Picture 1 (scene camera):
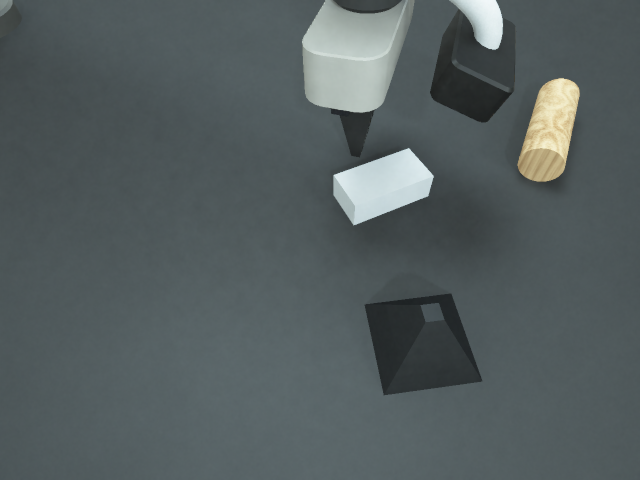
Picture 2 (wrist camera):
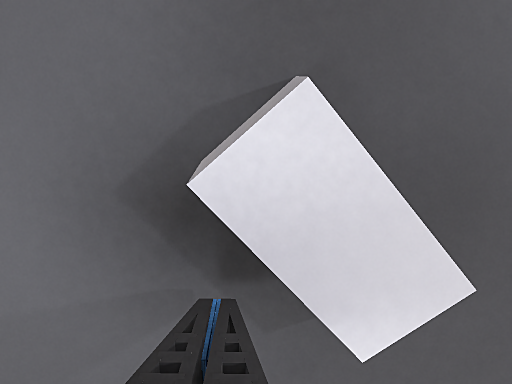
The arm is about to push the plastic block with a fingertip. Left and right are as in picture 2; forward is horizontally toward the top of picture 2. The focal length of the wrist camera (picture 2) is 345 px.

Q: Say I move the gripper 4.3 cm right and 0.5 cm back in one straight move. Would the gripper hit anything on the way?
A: Yes
